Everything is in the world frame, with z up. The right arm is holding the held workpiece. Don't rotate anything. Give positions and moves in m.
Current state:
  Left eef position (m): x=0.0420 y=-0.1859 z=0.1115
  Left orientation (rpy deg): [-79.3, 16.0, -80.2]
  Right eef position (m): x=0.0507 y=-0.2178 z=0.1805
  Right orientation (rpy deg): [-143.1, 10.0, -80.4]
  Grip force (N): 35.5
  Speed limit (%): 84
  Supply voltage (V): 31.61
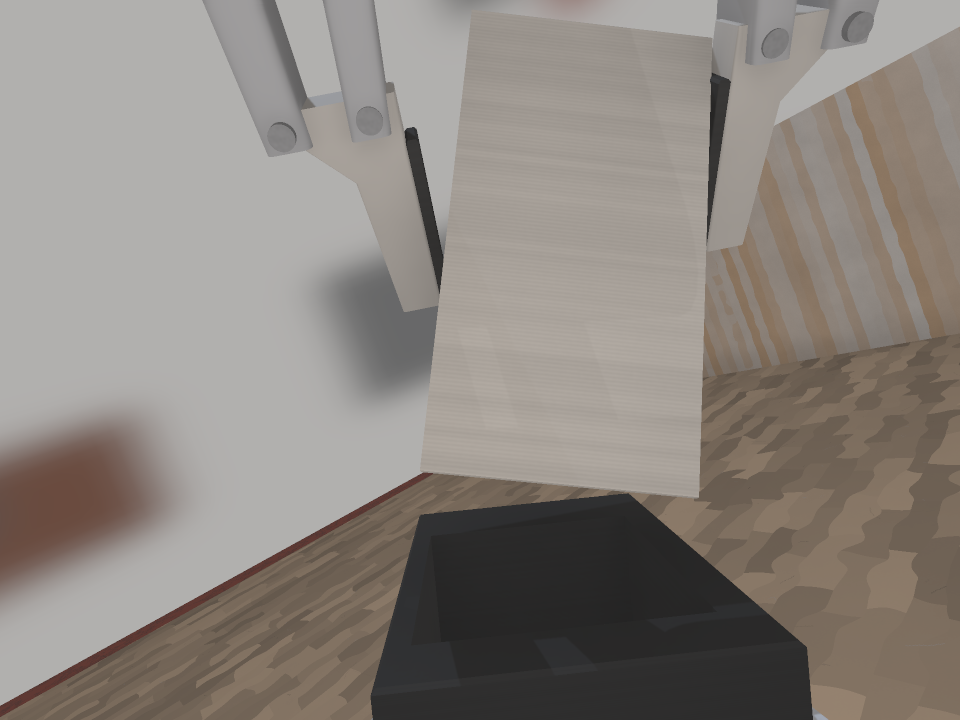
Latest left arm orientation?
[-79.3, 16.0, -80.2]

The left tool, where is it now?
x=0.0420 y=-0.1859 z=0.1115
